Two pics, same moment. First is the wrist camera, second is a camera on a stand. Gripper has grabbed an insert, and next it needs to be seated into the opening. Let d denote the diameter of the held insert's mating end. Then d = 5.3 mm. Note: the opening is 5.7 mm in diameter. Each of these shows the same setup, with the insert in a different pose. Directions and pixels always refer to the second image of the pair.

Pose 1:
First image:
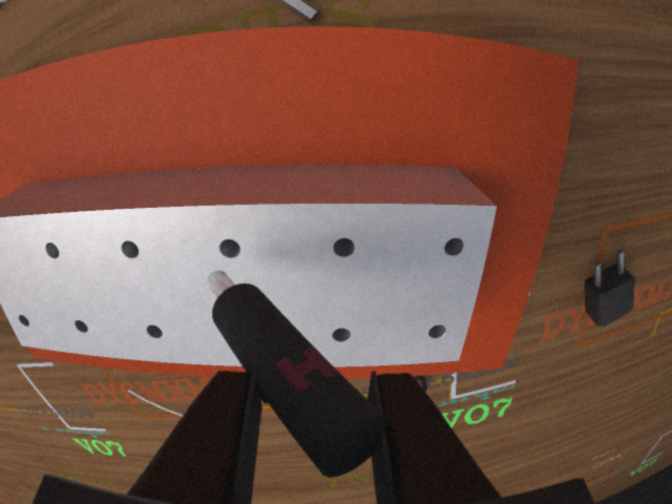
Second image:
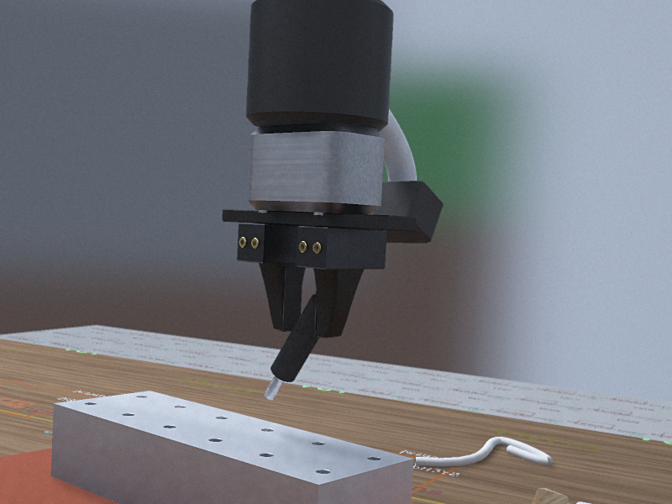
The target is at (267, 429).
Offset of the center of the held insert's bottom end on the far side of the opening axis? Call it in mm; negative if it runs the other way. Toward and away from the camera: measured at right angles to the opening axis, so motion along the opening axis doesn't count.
0.0
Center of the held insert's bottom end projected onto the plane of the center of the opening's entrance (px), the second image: (267, 429)
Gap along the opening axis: 15.6 mm

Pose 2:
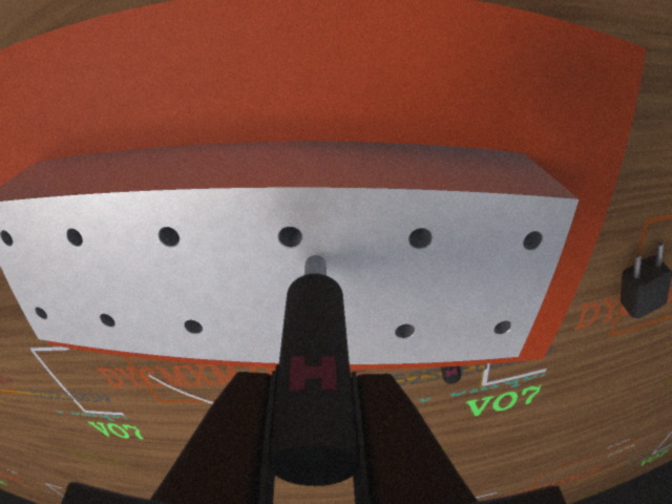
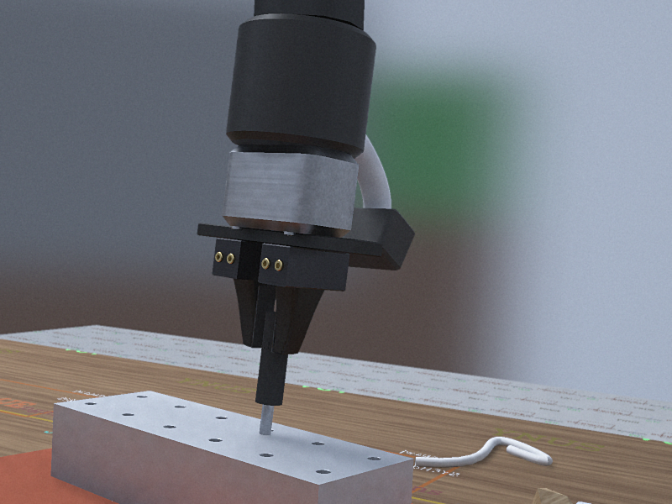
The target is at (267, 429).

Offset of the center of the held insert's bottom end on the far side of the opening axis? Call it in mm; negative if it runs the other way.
-9.4
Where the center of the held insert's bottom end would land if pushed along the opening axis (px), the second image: (264, 434)
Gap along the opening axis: 0.3 mm

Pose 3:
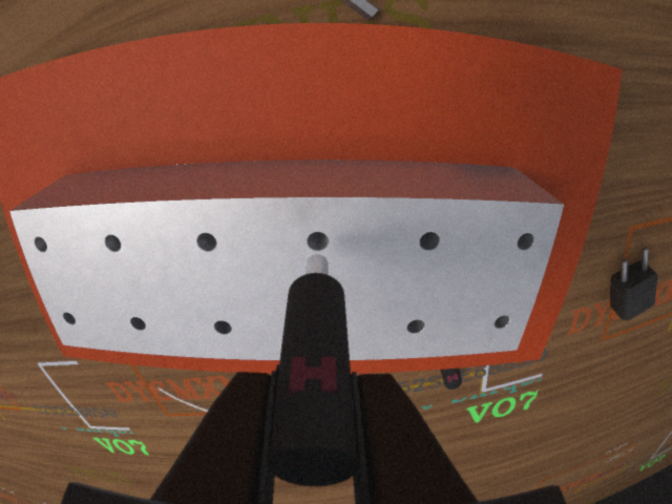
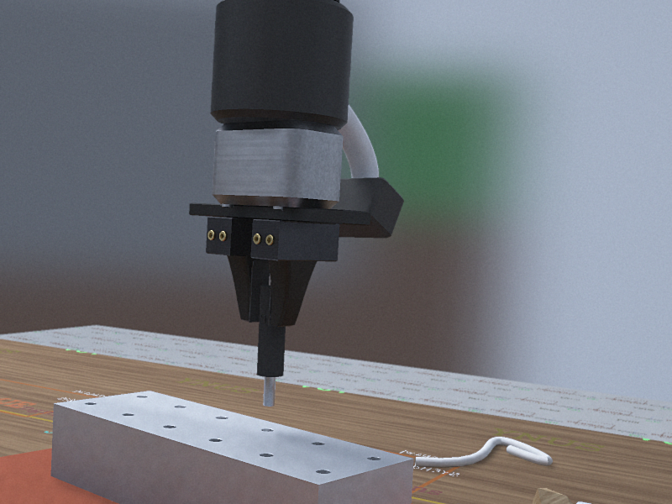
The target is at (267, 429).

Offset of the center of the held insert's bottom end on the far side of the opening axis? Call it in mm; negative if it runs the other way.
0.1
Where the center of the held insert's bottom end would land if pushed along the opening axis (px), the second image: (267, 429)
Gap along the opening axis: 11.4 mm

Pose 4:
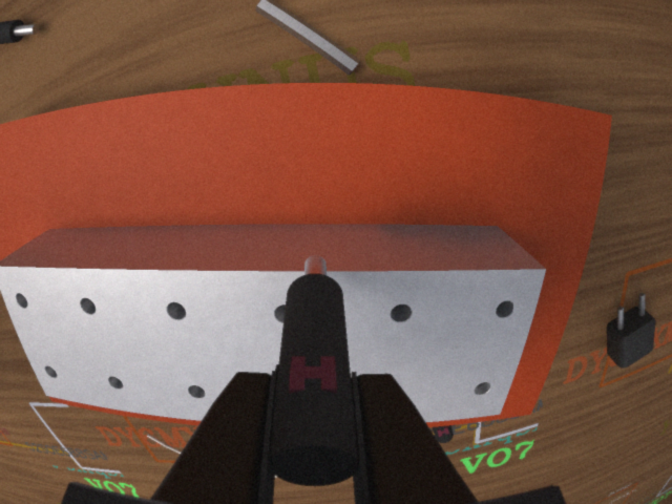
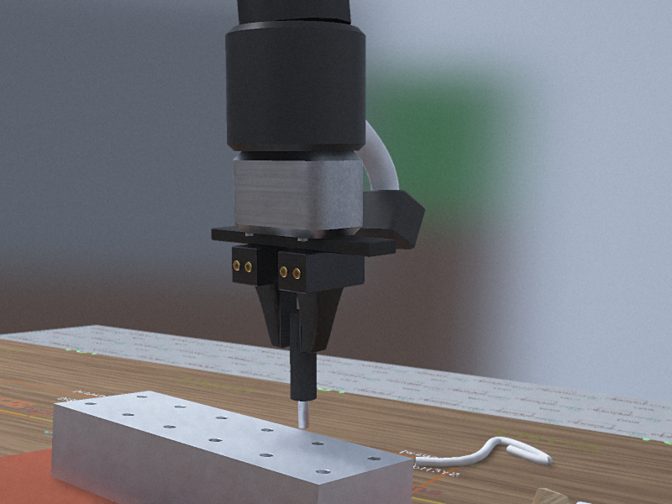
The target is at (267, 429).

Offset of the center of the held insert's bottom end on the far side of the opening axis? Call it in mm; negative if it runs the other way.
5.3
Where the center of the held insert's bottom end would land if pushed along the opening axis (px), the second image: (303, 428)
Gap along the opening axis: 0.8 mm
